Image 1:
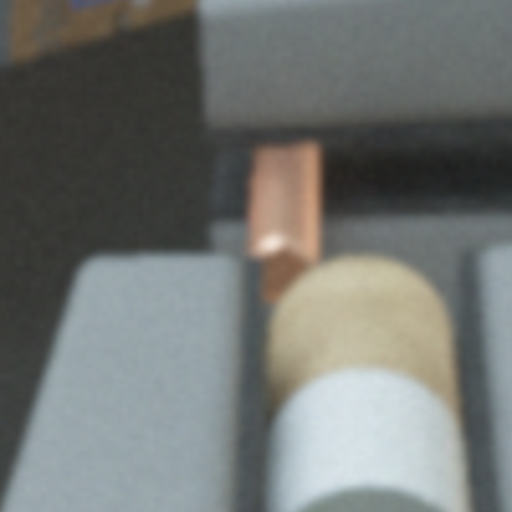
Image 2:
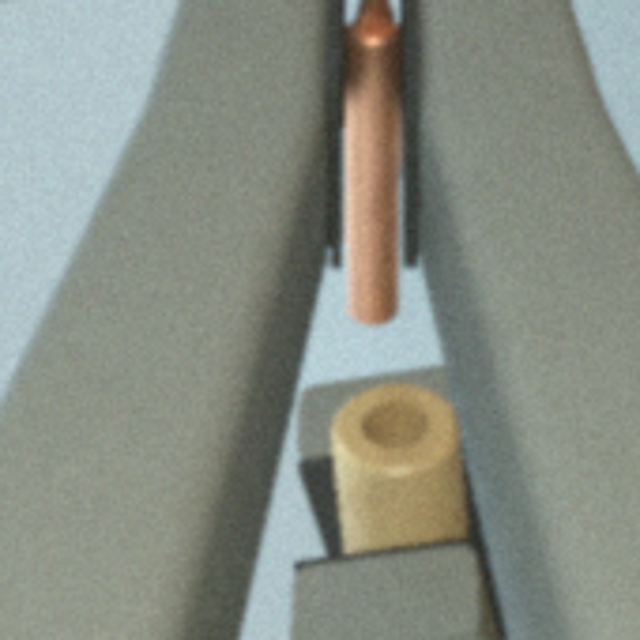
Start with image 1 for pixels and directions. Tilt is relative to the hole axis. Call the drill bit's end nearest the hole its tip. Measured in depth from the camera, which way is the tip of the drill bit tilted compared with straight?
Toward the camera
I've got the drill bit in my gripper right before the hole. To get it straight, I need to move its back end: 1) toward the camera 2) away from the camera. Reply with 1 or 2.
1
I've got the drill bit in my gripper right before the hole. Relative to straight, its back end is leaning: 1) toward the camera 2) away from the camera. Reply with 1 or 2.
2
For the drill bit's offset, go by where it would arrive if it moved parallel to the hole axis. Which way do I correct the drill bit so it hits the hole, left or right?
right
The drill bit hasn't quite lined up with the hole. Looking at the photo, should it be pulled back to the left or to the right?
It should be pulled back to the right.
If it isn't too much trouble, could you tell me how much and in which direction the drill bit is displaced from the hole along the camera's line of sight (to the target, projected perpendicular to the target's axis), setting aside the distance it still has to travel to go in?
0.8 mm toward the camera
